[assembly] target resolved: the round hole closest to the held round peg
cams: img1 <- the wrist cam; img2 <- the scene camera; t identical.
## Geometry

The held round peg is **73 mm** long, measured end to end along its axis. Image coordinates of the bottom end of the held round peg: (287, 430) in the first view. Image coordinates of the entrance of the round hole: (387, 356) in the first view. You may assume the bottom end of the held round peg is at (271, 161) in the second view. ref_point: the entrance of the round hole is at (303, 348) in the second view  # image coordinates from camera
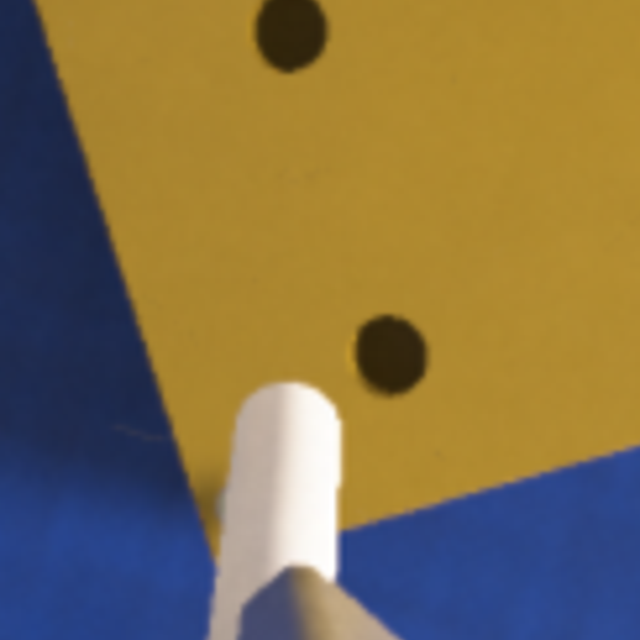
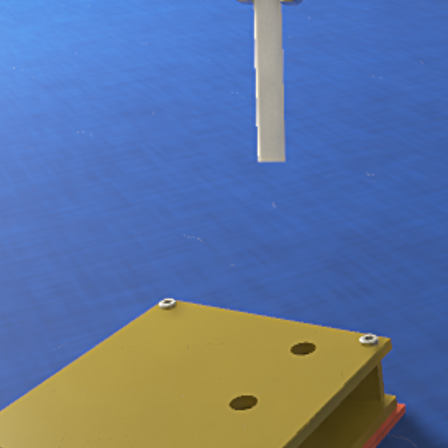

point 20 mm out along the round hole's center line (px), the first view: (357, 377)
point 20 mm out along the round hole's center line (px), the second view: (296, 296)
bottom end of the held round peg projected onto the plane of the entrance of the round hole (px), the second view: (297, 348)
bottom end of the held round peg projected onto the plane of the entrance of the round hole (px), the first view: (406, 347)

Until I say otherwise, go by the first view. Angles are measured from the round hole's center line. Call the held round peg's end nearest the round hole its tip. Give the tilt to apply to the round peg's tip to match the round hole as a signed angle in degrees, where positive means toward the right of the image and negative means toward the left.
+9°

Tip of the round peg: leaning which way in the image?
Left

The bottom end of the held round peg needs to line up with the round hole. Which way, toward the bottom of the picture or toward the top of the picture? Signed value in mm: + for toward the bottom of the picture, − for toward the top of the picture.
0.9

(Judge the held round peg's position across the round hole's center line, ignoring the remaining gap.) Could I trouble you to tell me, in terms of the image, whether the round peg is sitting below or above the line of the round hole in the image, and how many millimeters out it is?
Above, 0.9 mm

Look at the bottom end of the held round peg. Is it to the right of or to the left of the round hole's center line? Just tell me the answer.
right

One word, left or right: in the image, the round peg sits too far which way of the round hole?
right

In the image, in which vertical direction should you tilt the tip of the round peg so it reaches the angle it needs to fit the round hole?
Down

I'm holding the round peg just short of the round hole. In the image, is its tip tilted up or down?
Up

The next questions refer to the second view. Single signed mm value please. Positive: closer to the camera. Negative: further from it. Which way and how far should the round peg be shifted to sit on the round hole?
1.0

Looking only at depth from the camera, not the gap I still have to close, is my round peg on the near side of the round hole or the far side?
It's on the far side.
